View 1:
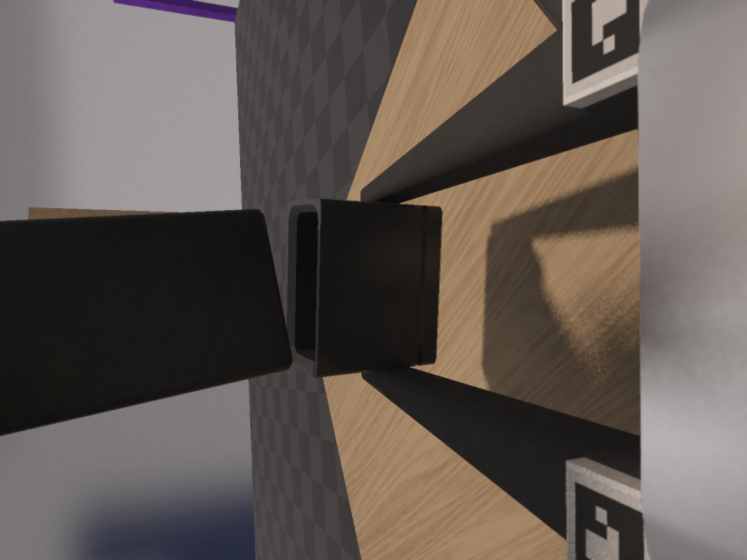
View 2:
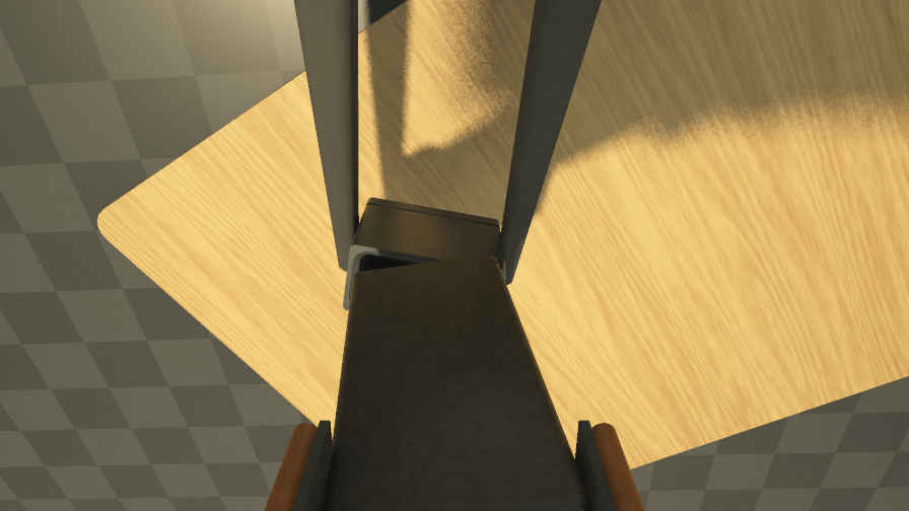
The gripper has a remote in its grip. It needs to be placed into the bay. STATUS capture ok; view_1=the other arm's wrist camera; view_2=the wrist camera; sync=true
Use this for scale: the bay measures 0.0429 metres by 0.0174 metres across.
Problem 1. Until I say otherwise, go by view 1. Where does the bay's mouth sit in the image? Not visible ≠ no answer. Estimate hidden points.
x=301, y=285
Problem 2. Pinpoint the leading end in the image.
x=268, y=291
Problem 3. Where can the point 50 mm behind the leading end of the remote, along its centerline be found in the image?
x=50, y=322
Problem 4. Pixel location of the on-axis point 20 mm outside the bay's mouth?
x=233, y=287
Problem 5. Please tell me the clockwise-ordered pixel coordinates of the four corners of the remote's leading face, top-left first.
x=245, y=227, x=263, y=212, x=293, y=363, x=272, y=367
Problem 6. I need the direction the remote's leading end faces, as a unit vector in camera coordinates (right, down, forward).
[0.82, -0.12, 0.56]
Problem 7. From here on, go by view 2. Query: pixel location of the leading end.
x=427, y=286
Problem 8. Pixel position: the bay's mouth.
x=423, y=290
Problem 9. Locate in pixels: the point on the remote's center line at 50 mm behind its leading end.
x=440, y=386
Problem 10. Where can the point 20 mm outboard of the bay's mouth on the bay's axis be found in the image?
x=419, y=324
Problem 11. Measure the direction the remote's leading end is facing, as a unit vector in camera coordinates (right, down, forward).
[-0.10, -0.40, 0.91]
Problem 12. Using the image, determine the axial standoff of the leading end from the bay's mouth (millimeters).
13.4 mm
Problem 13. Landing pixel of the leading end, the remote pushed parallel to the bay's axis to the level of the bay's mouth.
x=429, y=265
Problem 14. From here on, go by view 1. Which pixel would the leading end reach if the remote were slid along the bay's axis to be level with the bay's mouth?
x=314, y=290
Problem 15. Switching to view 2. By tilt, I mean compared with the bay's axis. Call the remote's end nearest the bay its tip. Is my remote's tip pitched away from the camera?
Yes.
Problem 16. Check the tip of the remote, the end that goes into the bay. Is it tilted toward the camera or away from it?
Away from it
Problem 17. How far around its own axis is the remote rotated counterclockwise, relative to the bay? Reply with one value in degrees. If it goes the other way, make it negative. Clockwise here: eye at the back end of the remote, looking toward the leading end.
16
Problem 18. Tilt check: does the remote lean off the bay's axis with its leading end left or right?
Left
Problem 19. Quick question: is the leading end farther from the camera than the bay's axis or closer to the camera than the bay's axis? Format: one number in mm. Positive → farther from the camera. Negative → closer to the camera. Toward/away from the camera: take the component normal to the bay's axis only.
-9.3
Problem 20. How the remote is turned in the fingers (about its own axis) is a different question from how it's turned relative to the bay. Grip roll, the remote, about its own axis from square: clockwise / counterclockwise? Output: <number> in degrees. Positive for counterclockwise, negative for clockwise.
6
